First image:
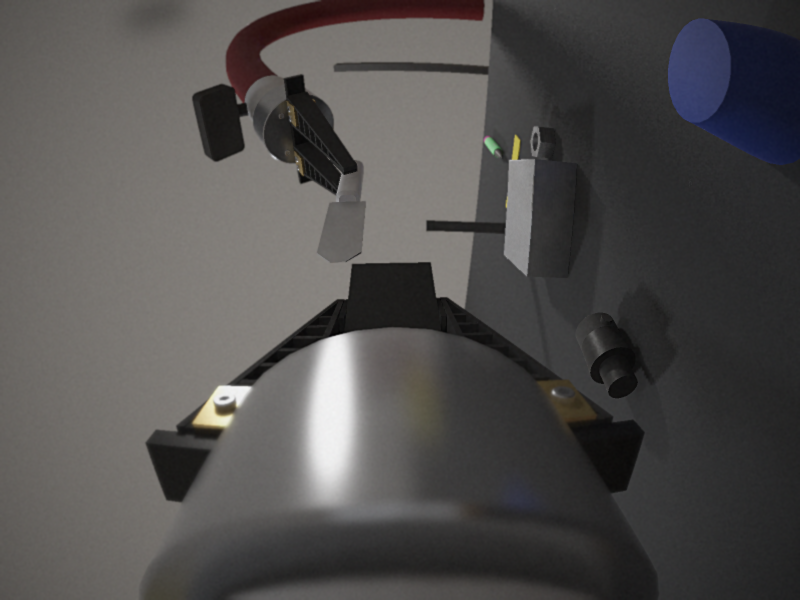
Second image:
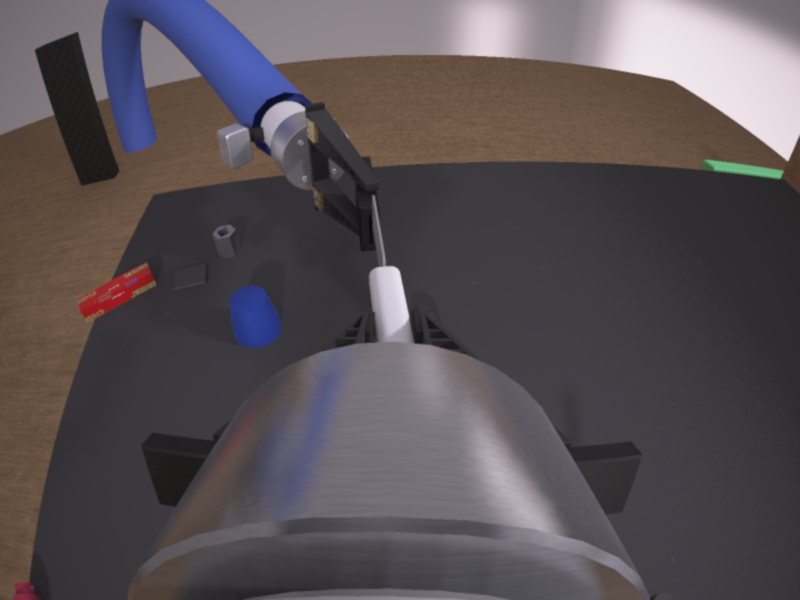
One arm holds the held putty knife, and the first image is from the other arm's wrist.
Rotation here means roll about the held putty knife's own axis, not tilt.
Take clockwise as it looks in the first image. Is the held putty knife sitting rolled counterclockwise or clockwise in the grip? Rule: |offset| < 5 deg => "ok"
ok
